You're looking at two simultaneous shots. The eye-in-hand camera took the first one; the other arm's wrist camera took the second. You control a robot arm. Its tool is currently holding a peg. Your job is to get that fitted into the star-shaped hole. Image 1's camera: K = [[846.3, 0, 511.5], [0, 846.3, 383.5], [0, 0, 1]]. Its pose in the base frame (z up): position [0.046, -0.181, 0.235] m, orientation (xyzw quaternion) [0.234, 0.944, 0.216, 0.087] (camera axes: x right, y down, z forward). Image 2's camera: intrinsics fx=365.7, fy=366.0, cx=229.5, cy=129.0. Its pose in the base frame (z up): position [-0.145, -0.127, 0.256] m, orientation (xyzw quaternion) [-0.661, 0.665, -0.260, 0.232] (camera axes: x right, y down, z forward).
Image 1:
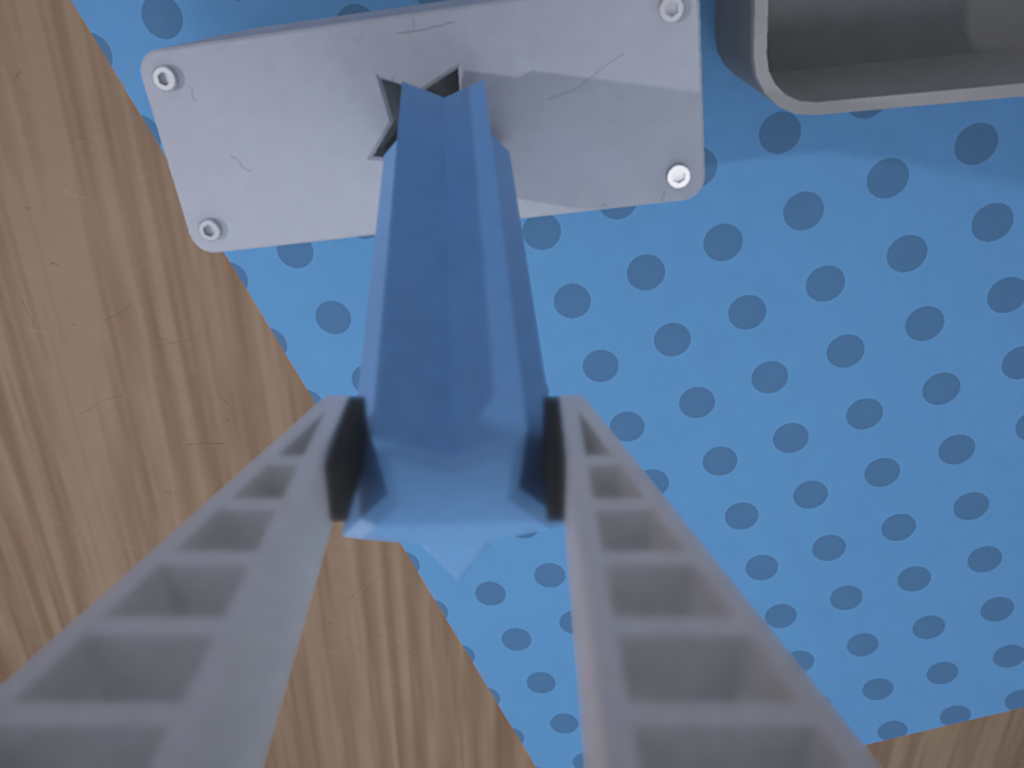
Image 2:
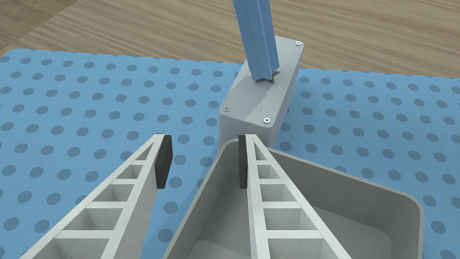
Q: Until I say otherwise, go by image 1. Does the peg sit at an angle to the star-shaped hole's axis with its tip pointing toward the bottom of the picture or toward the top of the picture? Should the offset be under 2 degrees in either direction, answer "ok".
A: up
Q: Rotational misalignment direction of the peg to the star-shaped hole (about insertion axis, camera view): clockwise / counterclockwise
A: clockwise
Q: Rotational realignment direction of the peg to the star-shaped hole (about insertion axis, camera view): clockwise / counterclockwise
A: counterclockwise
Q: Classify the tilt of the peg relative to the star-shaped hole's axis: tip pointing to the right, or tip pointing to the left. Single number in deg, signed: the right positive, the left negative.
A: -7
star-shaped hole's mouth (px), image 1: [428, 129]
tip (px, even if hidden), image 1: [446, 131]
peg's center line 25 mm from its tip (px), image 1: [447, 189]
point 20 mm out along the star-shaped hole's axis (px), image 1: [412, 148]
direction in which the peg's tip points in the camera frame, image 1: [-0.07, -0.63, 0.77]
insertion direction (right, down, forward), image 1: [0.06, -0.45, 0.89]
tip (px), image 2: [263, 72]
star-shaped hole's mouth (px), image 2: [264, 74]
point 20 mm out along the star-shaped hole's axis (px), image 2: [267, 54]
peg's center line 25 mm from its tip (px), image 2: [258, 47]
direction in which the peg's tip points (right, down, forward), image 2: [0.22, 0.63, 0.75]
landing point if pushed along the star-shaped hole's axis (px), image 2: [263, 77]
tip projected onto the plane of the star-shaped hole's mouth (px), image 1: [449, 126]
